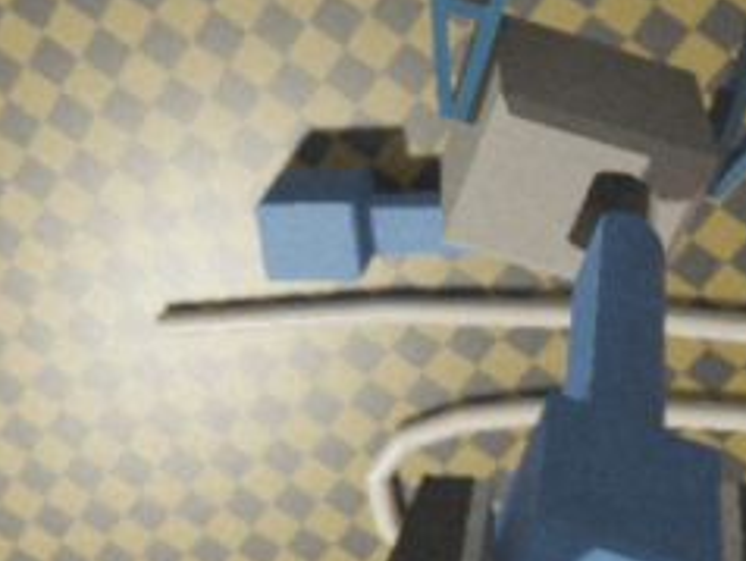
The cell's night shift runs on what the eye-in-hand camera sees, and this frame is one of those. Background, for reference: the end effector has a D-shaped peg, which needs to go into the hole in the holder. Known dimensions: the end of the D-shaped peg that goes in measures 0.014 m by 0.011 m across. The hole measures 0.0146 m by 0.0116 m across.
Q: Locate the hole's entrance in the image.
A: [608, 214]
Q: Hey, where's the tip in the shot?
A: [615, 256]
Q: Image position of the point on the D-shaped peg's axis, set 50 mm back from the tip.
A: [604, 463]
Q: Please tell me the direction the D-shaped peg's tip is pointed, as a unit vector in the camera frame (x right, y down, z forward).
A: [0.12, -0.50, 0.86]
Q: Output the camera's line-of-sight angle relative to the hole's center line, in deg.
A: 31 deg
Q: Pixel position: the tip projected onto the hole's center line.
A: [614, 256]
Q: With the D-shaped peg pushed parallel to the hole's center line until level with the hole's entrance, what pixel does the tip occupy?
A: [608, 214]
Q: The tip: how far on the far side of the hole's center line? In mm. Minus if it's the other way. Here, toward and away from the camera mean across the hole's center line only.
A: 0.1
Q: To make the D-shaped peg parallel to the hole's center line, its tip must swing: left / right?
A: Left
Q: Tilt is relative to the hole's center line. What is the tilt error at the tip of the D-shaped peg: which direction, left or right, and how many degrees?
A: Right, 6°
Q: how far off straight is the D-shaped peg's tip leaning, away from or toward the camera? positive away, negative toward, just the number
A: +5°
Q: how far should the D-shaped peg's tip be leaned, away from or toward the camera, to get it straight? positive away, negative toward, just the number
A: -5°
